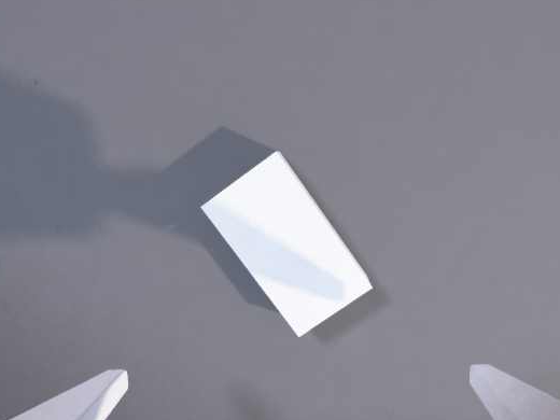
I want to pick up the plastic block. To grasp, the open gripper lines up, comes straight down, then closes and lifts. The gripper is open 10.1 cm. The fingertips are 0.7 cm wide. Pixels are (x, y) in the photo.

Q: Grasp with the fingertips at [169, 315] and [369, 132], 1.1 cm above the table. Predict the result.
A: It's held firmly, and lifts cleanly.
